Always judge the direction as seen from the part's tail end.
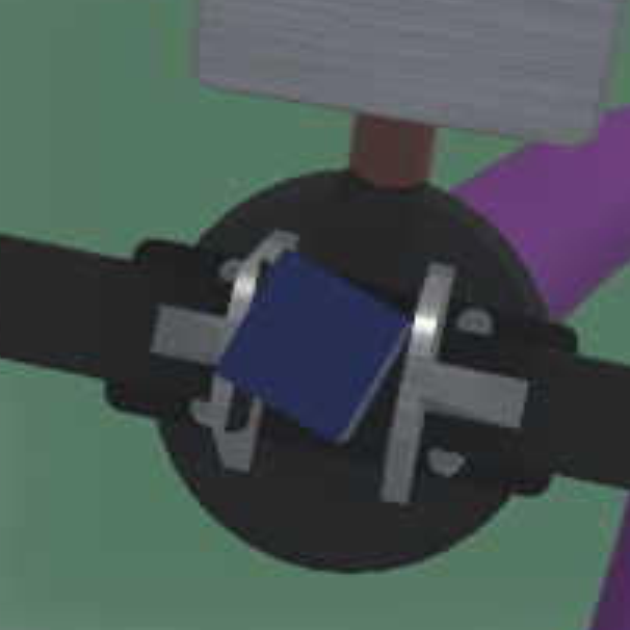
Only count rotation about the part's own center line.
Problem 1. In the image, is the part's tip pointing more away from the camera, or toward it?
toward
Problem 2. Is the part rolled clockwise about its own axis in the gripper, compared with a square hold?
no
